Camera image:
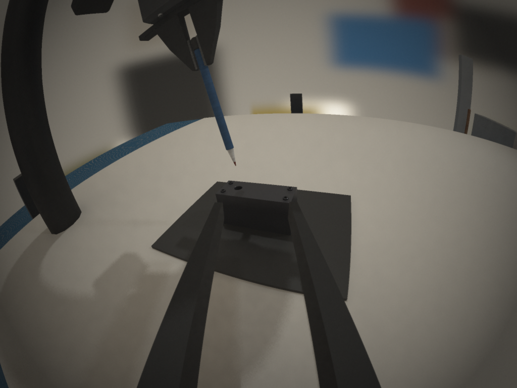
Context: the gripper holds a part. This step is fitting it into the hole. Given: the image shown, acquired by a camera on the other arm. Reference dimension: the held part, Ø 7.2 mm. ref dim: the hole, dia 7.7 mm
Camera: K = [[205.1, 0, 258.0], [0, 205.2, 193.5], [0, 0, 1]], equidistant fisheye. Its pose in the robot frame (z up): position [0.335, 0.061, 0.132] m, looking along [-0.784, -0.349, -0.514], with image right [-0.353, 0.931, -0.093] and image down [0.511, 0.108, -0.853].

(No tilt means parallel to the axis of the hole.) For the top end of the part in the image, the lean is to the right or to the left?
left

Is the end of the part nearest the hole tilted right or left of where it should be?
right

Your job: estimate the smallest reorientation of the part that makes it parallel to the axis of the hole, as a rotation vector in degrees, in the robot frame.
[-10, -1, 0]

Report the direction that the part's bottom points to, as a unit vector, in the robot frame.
[-0.01, 0.18, -0.98]

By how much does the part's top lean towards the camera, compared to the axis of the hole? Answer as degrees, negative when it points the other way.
-5

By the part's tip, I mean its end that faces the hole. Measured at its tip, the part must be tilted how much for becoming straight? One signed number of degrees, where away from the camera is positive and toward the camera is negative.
+5°

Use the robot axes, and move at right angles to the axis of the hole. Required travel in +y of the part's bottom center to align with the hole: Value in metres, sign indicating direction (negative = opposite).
-0.0006

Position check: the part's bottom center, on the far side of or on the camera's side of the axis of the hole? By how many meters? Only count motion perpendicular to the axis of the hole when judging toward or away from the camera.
far side, 0.0005 m

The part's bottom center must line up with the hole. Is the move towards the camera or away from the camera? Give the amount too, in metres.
towards, 0.0005 m

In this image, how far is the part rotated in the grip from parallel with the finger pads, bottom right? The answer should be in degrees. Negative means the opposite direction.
0
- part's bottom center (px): (235, 165)
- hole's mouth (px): (238, 187)
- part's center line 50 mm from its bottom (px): (218, 113)
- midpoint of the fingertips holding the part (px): (202, 67)
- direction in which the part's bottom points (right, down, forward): [0.27, 0.85, 0.45]
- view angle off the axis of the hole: 62 degrees
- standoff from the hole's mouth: 0.0224 m
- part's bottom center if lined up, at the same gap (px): (234, 166)
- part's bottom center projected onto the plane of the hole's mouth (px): (239, 187)
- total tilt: 10 degrees
